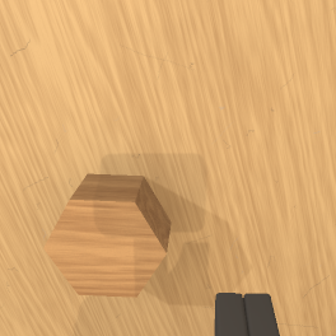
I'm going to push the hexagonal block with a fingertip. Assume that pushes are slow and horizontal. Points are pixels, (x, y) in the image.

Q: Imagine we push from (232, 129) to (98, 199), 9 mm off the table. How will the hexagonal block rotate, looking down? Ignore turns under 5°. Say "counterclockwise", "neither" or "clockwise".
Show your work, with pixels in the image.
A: In the image, it goes mostly left.
The center of mass is at (111, 234). Projected to the push's height, it's at (114, 226).
The push's line passes above the center of mass.
Pushing left, above the center of mass, turns it counterclockwise.
Answer: counterclockwise
